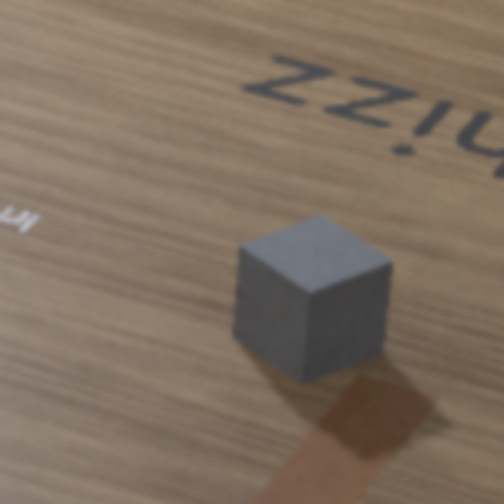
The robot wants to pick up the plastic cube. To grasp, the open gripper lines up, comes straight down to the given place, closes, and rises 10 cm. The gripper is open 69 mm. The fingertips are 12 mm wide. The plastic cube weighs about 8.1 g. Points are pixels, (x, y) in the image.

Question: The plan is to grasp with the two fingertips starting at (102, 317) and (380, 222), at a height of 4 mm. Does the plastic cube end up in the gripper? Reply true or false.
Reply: false
